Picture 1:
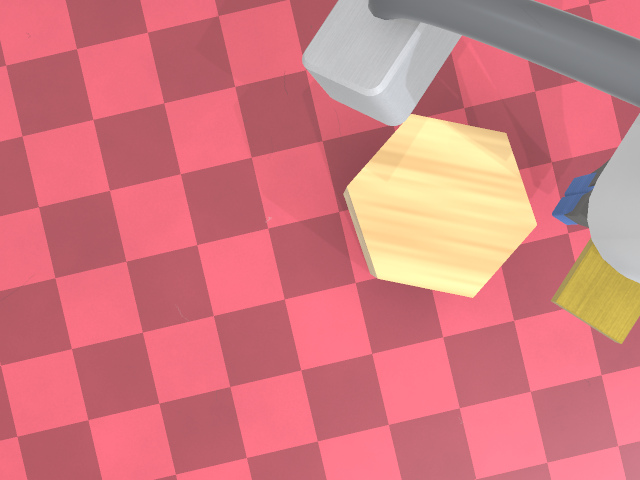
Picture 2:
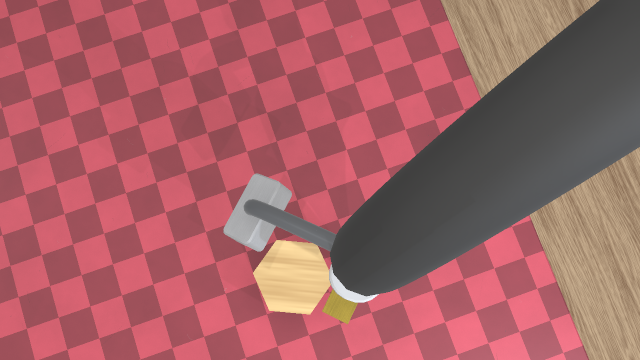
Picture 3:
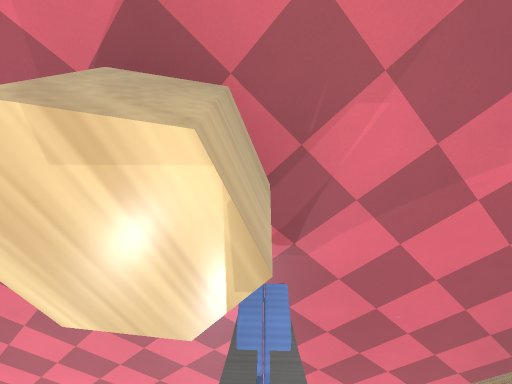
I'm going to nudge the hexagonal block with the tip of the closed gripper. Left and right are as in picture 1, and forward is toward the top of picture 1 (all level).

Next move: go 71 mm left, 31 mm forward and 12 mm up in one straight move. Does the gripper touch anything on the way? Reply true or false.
true
